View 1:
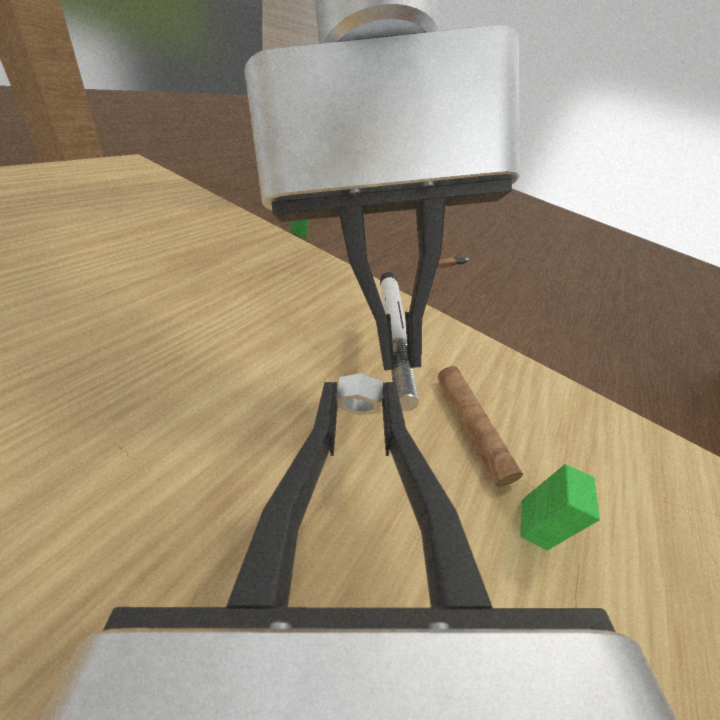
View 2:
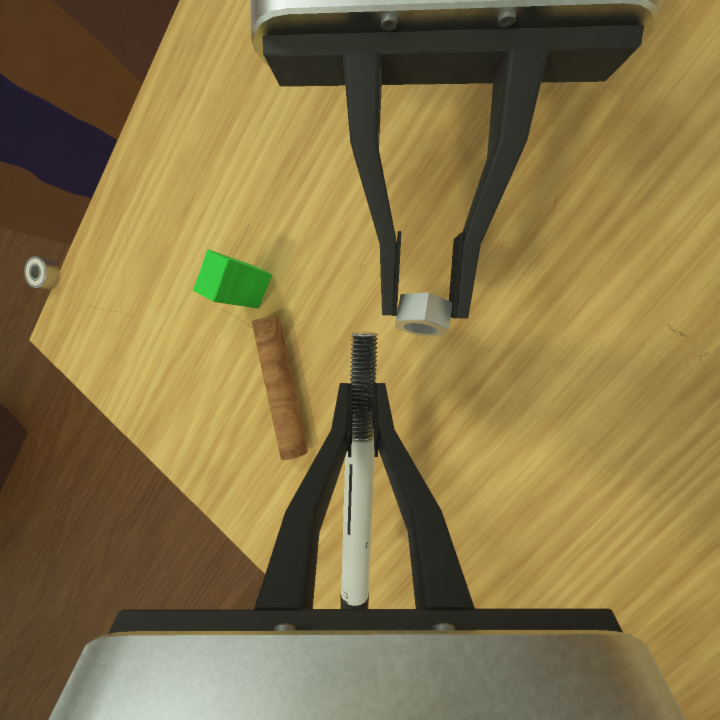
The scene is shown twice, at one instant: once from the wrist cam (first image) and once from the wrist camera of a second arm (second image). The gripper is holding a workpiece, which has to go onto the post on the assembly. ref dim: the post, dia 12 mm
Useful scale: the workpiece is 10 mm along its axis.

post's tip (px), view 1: [406, 403]
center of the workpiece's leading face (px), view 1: [361, 384]
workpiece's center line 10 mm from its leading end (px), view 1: [358, 405]
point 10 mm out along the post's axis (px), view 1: [409, 419]
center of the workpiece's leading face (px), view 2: [420, 328]
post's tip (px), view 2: [364, 332]
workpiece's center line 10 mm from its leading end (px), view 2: [424, 303]
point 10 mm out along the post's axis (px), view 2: [365, 309]
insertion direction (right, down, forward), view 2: [-0.04, 0.98, 0.18]
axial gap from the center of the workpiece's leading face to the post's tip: 4 mm
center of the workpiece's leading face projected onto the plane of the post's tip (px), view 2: [419, 339]
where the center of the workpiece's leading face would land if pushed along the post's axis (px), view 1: [361, 379]
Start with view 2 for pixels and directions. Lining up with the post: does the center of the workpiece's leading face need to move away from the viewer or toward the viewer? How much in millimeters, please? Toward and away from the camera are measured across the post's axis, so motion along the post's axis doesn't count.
away, 16 mm
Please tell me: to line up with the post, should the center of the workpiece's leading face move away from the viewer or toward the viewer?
away
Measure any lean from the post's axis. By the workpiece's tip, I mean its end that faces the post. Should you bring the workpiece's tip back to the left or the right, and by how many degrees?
The right, 7°
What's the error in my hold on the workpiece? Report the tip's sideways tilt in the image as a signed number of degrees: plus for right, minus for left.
-7°
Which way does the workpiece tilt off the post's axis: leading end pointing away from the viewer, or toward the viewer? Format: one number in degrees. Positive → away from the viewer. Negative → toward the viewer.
-21
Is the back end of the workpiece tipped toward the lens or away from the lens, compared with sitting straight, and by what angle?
Away from the lens, 21°
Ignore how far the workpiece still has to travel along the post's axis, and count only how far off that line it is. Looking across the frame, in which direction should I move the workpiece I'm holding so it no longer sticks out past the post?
To the left.
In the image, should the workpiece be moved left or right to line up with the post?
Left
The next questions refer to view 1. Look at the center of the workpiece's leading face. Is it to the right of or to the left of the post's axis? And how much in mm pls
left, 20 mm
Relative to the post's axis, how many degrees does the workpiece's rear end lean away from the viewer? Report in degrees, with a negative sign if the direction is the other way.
20
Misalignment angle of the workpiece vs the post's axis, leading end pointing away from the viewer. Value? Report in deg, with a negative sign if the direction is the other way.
-20
